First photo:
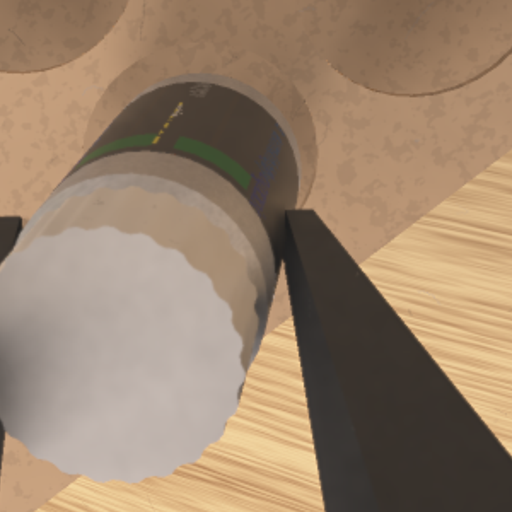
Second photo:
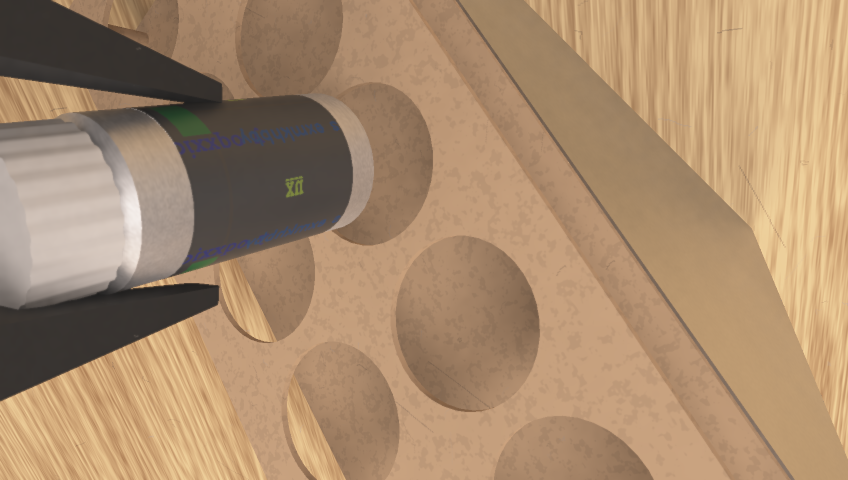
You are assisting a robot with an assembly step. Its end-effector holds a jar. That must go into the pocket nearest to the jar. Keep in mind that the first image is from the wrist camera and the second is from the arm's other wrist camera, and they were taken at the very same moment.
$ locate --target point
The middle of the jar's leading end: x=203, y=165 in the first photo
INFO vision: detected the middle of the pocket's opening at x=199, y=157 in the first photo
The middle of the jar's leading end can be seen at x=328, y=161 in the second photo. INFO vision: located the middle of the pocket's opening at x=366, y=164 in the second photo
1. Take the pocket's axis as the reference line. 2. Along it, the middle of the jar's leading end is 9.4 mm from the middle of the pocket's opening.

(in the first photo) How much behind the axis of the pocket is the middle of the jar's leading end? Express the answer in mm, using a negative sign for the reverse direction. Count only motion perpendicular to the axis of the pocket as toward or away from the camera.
-1

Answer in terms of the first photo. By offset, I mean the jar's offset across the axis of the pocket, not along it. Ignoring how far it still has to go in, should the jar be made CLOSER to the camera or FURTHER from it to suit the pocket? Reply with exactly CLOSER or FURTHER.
FURTHER
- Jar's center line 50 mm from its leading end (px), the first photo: x=132, y=303
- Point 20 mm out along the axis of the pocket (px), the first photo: x=208, y=200
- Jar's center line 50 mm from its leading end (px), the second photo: x=80, y=206
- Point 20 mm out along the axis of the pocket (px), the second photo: x=293, y=157
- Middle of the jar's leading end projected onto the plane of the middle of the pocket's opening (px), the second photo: x=360, y=164
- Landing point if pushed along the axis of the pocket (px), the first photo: x=199, y=147

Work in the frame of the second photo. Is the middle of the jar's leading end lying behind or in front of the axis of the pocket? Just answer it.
Behind

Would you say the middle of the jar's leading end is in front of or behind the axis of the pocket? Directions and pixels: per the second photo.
Behind
